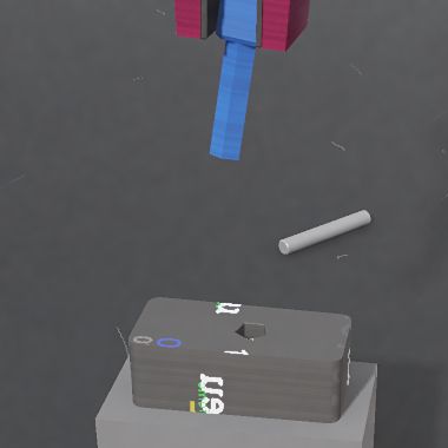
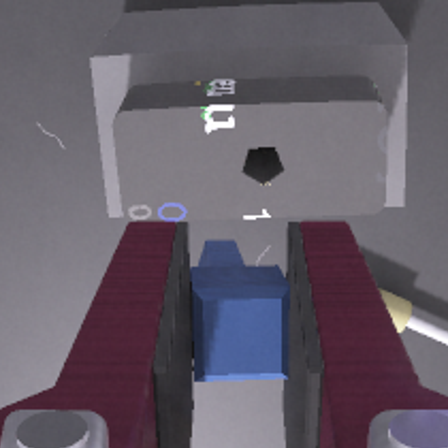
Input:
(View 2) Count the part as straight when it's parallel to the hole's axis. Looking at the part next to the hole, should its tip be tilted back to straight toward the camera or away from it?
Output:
Its tip should be tilted back toward the camera.

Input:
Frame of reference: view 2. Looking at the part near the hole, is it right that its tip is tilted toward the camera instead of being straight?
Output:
No

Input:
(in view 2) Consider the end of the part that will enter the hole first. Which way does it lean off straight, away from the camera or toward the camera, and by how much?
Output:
Away from the camera, 15°

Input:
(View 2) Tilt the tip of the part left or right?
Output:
Right

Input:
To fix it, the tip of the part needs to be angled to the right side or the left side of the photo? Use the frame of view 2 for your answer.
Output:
It needs to be angled to the right side.

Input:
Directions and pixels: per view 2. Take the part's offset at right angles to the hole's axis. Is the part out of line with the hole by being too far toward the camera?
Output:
Yes

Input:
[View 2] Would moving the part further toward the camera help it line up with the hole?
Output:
No

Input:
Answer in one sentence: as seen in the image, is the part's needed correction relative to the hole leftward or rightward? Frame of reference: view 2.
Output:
Its needed correction is rightward.

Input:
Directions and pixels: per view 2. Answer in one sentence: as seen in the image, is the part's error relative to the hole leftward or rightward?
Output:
Its error is leftward.

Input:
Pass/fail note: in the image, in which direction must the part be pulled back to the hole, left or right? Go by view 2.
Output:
Right
